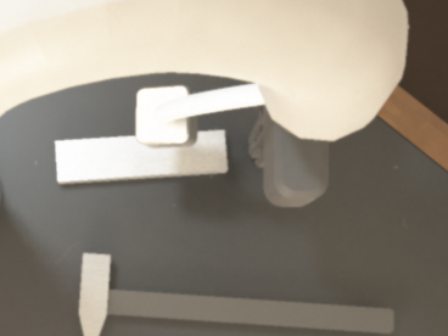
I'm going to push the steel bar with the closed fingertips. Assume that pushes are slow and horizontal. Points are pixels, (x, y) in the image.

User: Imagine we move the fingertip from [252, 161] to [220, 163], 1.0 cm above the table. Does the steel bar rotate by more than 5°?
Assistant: No
